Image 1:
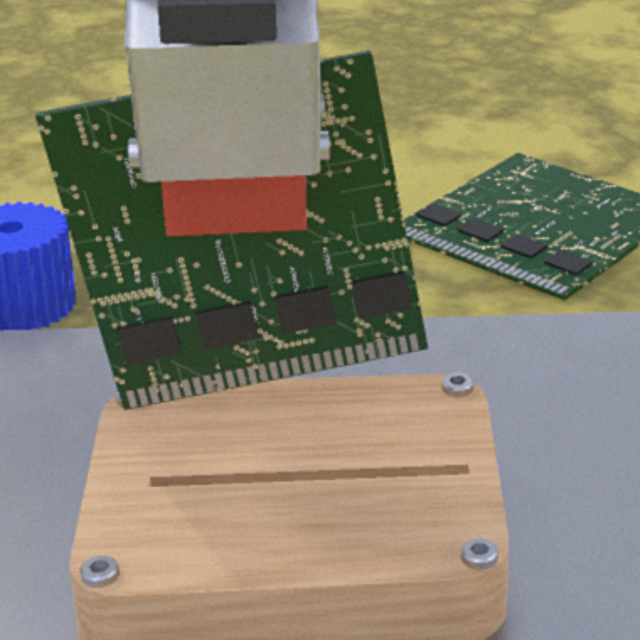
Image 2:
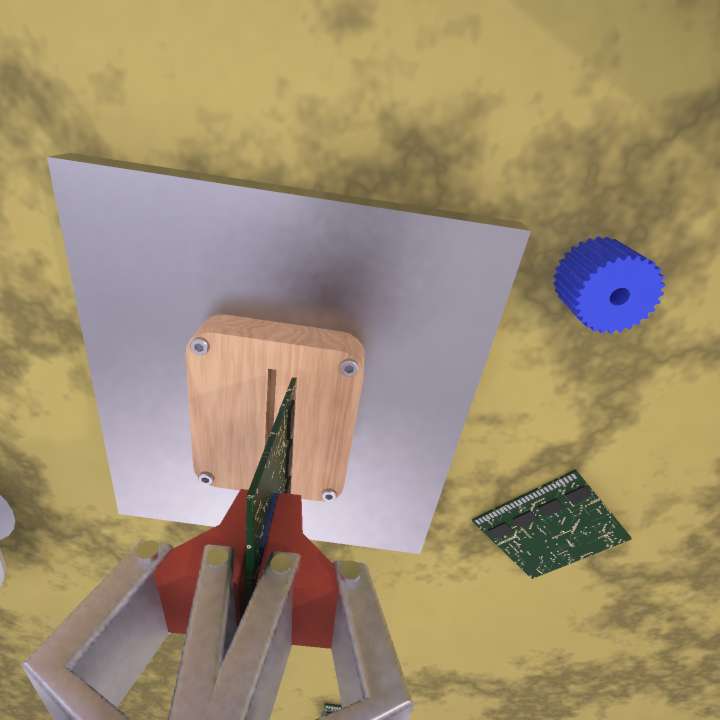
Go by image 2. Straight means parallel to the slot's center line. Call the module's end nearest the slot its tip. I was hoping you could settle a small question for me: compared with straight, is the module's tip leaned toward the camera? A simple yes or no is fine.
No
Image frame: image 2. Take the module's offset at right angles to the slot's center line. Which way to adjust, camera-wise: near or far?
Far.
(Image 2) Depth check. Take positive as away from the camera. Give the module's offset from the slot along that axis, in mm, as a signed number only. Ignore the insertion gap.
-7.3
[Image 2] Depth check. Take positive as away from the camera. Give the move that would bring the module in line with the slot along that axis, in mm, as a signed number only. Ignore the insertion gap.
+7.3
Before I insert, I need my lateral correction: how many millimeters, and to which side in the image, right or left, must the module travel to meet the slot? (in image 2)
9.5 mm, left
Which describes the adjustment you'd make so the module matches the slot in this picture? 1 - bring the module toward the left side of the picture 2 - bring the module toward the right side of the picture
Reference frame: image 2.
1
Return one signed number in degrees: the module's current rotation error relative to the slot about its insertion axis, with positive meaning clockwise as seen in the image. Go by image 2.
-3
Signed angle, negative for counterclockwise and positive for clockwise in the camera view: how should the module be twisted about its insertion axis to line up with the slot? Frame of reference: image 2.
3°
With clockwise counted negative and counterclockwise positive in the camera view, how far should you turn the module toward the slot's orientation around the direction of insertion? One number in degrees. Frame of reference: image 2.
-3°
